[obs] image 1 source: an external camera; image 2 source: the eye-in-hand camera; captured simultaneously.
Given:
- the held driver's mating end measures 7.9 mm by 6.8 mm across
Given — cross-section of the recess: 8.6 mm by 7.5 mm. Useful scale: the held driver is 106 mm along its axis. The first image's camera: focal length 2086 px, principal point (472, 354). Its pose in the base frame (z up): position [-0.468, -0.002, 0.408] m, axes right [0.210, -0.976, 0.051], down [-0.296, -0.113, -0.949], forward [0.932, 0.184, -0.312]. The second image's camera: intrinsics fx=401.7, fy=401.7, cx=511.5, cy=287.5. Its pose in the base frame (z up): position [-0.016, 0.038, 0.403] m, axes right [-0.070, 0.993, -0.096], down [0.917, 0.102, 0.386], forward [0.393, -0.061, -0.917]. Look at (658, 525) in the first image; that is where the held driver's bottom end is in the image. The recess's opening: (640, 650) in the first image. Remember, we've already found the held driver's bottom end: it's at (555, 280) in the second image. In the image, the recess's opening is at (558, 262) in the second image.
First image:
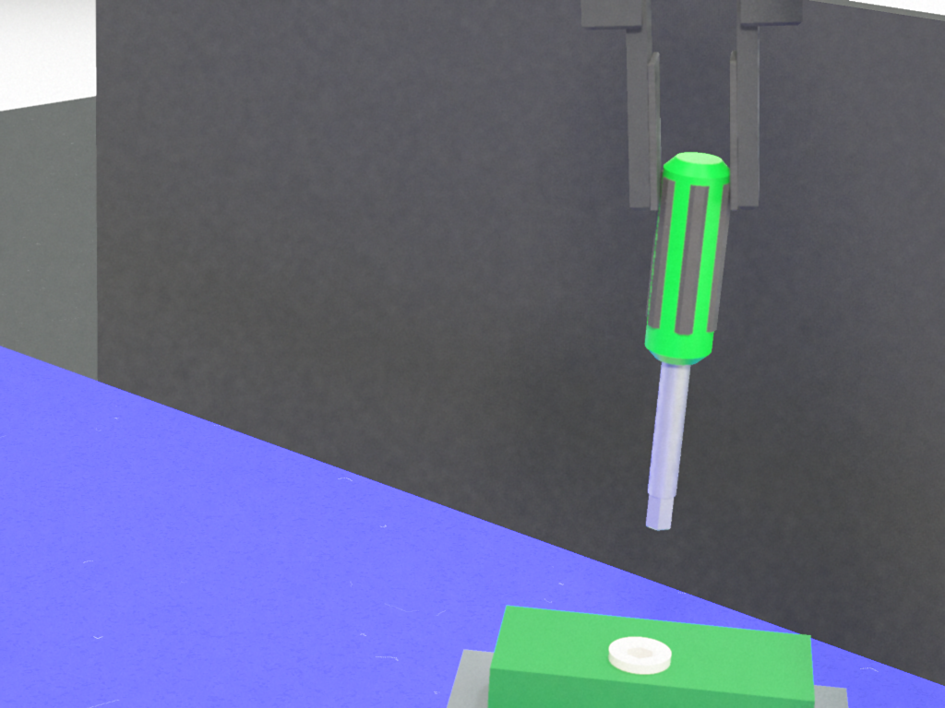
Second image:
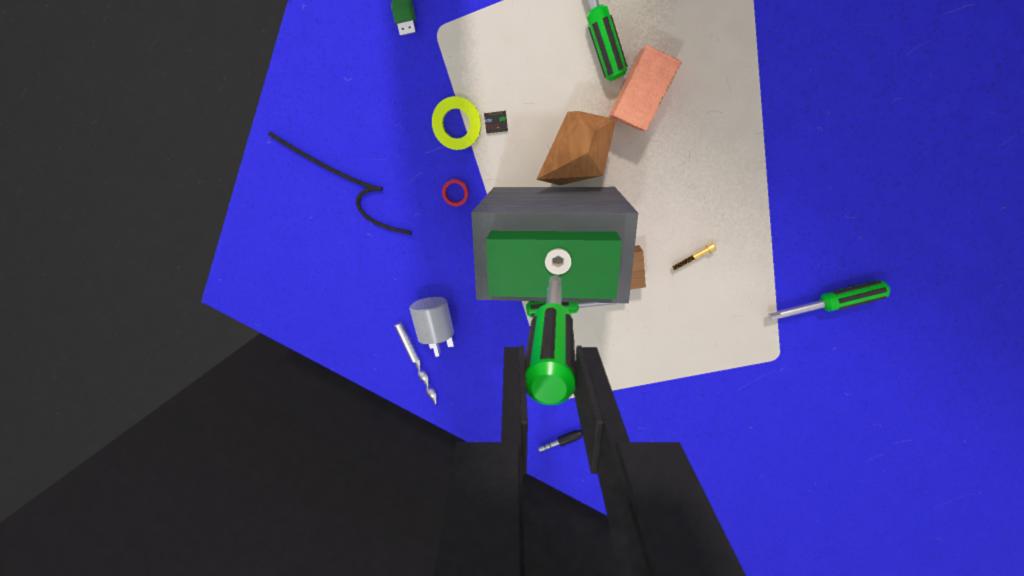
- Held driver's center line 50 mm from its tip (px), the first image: (676, 357)
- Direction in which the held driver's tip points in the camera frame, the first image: [-0.07, 0.94, 0.33]
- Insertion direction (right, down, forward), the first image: [-0.05, 0.95, 0.31]
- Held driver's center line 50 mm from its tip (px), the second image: (553, 318)
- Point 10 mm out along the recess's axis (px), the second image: (558, 267)
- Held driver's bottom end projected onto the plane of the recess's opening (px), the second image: (555, 258)
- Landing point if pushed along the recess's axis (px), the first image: (647, 655)
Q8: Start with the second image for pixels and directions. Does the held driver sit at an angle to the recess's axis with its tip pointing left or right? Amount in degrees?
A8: Right, 1°
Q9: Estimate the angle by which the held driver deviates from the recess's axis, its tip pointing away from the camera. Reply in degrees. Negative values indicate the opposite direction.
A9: 1
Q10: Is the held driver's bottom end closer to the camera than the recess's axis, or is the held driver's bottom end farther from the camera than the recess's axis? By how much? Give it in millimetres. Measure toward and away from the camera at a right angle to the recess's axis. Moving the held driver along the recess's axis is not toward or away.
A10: Closer, 2.5 mm
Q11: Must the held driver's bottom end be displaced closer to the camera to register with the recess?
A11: No
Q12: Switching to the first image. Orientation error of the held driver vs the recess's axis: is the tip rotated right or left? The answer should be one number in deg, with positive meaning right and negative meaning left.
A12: -1
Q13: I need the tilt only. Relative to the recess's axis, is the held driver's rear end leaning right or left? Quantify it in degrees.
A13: Right, 1°
